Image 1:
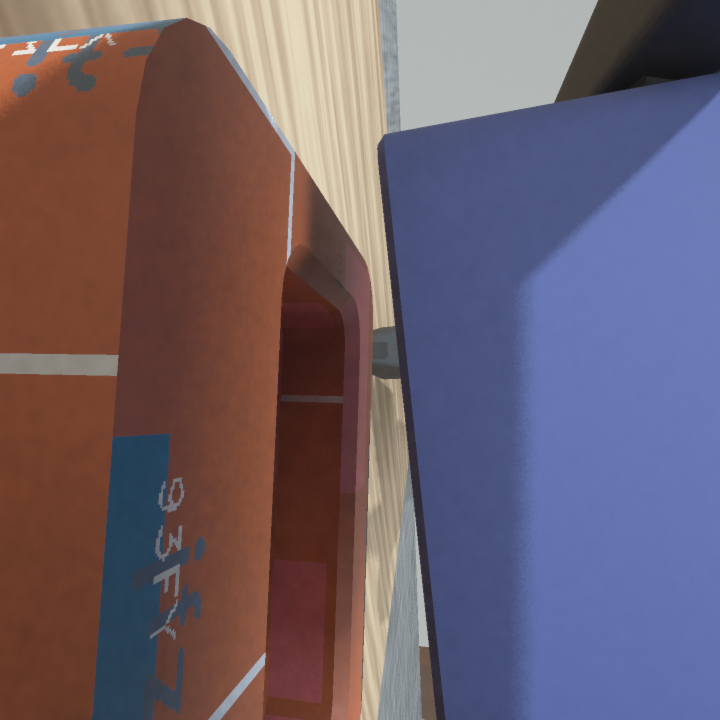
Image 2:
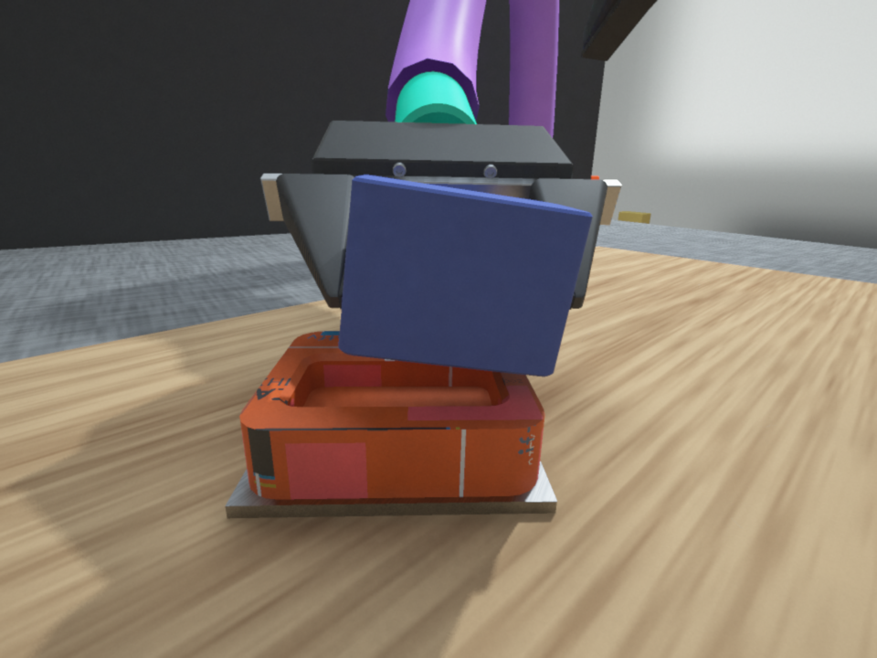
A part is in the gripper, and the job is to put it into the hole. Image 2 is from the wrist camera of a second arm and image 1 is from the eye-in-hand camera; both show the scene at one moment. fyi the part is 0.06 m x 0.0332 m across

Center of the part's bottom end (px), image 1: (419, 427)
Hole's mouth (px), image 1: (323, 545)
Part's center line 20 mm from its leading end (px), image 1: (595, 410)
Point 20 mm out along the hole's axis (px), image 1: (497, 558)
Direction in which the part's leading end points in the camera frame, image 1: [-0.98, 0.11, 0.17]
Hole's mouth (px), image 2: (397, 376)
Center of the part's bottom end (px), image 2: (444, 344)
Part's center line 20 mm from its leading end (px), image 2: (455, 280)
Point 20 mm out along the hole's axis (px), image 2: (397, 314)
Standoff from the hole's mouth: 11 mm
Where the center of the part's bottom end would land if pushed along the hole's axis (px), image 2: (444, 377)
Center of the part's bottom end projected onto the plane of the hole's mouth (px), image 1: (330, 423)
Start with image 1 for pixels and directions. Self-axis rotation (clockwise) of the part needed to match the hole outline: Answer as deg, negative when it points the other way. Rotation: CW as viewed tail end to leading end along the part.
+1
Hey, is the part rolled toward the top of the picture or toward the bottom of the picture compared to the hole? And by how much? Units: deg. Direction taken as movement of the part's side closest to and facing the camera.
Down, 1°
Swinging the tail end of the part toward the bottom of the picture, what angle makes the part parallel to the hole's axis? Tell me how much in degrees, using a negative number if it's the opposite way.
+7
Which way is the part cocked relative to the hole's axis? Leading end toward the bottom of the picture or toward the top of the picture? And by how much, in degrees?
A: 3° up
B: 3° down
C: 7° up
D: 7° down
D
